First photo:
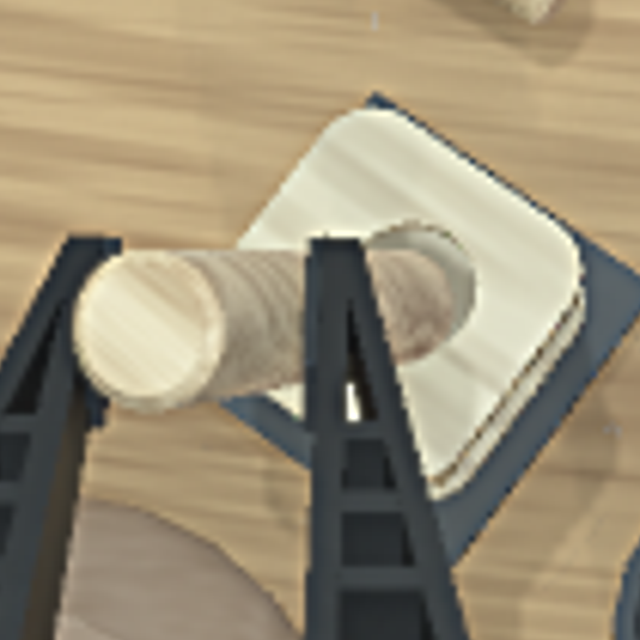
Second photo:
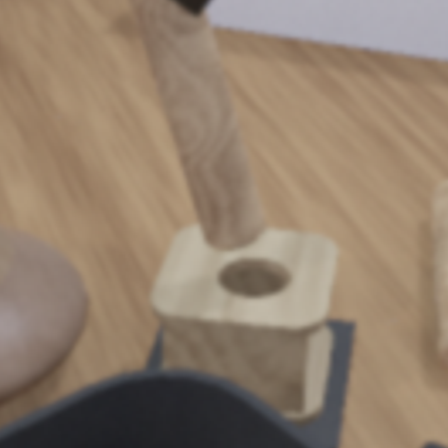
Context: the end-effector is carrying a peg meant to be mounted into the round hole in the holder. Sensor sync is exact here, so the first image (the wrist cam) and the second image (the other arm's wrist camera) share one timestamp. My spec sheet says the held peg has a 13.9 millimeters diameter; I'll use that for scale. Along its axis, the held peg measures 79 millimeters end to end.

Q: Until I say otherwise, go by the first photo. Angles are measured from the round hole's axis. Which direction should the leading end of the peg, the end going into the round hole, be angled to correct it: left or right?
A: left

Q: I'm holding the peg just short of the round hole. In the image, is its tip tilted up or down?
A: Up

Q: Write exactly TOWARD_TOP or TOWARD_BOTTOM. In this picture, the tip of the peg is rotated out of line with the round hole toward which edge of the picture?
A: TOWARD_TOP

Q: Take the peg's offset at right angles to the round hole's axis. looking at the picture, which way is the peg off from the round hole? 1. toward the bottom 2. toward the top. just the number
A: 1

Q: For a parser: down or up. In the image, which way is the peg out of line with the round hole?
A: down
